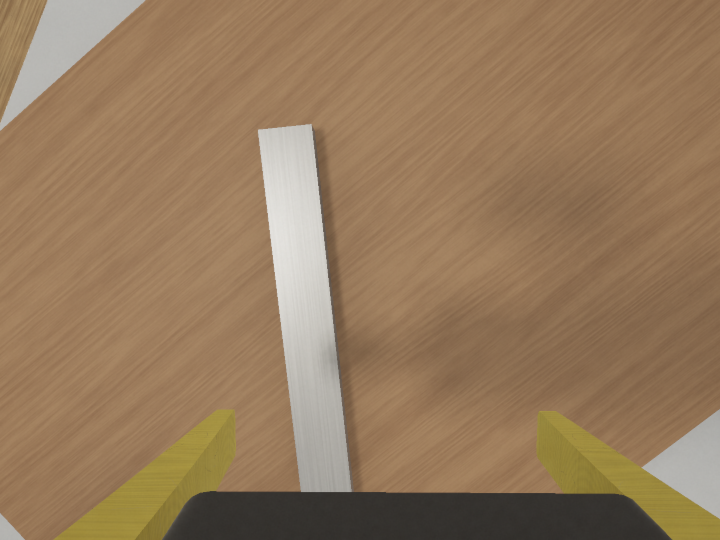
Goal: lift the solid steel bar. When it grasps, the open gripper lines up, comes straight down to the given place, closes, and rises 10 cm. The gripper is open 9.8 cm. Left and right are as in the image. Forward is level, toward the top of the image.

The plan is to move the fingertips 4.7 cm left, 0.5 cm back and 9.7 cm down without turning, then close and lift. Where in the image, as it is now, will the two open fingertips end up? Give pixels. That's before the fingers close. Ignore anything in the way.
(196, 362) and (380, 362)

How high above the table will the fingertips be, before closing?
0.8 cm

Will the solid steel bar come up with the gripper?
Yes.

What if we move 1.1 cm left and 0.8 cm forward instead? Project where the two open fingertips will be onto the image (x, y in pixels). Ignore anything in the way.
(201, 408) and (504, 409)

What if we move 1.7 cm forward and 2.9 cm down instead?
(255, 354) and (511, 355)
